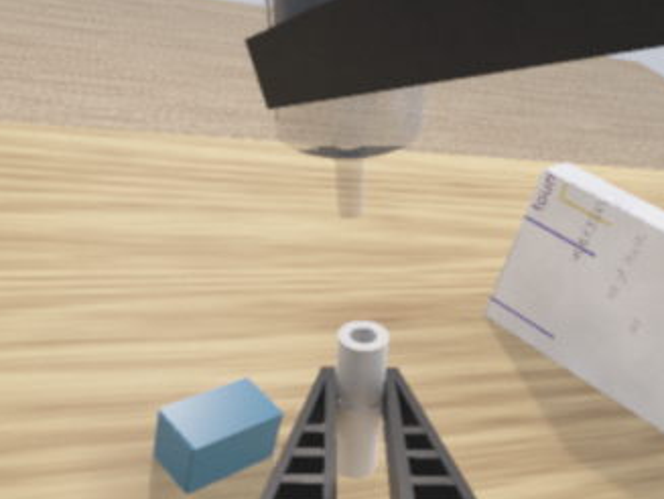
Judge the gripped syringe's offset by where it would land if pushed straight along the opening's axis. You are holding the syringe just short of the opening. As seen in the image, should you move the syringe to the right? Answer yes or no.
Yes

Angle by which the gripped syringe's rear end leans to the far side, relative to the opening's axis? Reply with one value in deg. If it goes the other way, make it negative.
-5

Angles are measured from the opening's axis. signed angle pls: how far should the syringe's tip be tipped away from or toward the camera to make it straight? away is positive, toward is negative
-5°

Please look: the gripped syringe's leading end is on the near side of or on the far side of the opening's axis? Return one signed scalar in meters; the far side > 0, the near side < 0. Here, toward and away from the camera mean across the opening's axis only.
-0.0003

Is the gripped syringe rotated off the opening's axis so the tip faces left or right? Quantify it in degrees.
right, 3 deg

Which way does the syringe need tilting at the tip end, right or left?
Left

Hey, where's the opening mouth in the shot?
(363, 335)

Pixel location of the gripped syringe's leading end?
(349, 212)

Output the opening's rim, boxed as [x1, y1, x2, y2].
[349, 327, 377, 343]

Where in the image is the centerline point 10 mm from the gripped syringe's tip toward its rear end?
(349, 160)

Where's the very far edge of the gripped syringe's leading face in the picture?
(350, 206)

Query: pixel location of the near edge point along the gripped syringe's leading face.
(349, 219)

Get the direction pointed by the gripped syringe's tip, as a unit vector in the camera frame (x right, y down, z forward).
[0.03, 0.75, 0.66]

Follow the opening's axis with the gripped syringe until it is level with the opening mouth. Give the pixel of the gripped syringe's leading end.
(343, 335)

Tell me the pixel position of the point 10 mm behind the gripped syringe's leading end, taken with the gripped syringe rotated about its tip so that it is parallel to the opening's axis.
(352, 158)
